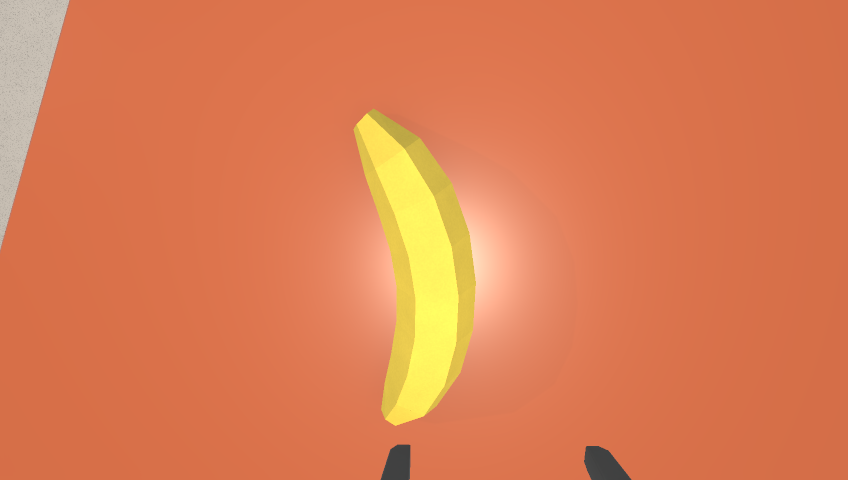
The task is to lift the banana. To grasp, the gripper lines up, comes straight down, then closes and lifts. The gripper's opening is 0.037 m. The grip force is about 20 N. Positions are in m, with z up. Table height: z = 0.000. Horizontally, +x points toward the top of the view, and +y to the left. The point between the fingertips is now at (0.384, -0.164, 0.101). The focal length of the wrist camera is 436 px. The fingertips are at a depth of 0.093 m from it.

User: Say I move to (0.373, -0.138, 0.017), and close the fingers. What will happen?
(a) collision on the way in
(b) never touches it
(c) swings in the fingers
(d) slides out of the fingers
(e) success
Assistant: a

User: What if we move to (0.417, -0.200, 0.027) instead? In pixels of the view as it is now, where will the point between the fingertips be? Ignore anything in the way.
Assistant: (569, 225)

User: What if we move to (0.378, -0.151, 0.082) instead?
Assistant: (434, 419)
